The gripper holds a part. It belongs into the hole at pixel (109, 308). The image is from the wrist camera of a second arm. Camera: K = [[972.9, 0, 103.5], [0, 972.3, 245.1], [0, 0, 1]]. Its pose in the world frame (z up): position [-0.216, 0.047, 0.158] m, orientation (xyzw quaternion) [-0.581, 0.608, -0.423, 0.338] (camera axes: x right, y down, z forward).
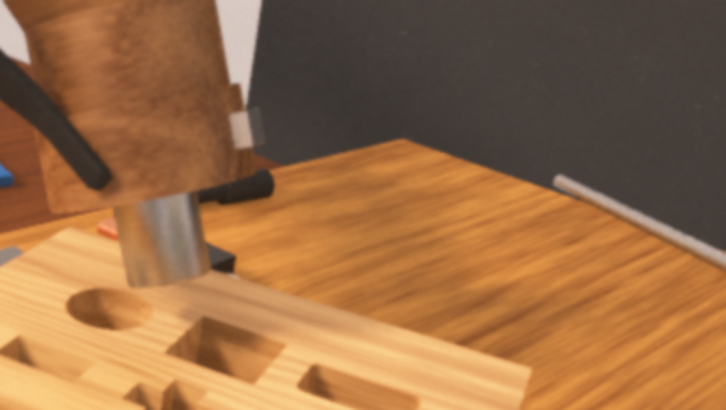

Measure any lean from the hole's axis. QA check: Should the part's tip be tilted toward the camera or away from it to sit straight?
The tip should be tilted 17° away from the camera.

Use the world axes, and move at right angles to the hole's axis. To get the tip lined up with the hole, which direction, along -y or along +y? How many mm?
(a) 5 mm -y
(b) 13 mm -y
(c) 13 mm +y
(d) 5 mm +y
c

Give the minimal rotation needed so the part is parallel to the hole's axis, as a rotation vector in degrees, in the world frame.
[14, -19, 0]

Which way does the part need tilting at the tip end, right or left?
Left

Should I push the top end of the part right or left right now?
Right

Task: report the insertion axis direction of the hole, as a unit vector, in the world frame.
[0.00, 0.00, -1.00]

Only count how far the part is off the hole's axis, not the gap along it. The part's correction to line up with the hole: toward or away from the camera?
Away

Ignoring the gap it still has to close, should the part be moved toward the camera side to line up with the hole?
No

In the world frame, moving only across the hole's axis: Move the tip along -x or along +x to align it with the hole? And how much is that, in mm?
+x, 12 mm

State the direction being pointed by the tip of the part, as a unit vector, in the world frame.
[-0.32, -0.24, -0.92]

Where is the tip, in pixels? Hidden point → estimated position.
(169, 278)

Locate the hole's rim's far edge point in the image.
(112, 288)

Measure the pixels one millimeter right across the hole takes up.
3.6

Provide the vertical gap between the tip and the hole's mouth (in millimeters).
16 mm

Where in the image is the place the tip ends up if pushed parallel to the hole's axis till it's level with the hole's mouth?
(162, 330)

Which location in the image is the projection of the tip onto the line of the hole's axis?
(114, 257)

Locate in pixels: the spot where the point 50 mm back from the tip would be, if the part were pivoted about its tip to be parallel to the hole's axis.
(191, 92)
